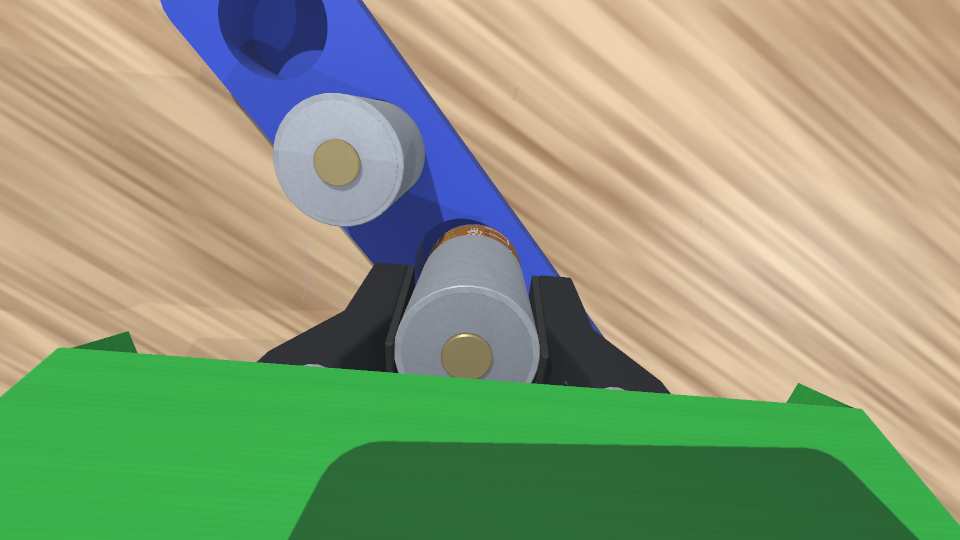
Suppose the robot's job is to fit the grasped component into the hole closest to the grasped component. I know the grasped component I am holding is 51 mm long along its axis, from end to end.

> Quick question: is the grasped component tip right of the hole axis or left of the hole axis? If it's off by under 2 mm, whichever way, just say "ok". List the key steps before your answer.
Leading end at [473, 269], hole at [462, 264]
Gap along the axis ≈ 2.2 mm
Pushed straight in, it lands at [473, 267]
Its miss has a component of 11.9 px right
Scale that way ≈ 3.55 px/mm
Offset = 11.9 / 3.55 = 3.4 mm
Answer: Right
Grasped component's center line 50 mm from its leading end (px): [466, 355]
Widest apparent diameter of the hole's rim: 94 px
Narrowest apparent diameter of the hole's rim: 89 px
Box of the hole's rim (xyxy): [415, 218, 509, 308]
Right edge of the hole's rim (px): [508, 270]
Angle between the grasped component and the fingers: 14°
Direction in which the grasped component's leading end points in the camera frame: [0.01, -0.30, 0.95]
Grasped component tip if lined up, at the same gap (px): [461, 267]
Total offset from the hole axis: 3.4 mm
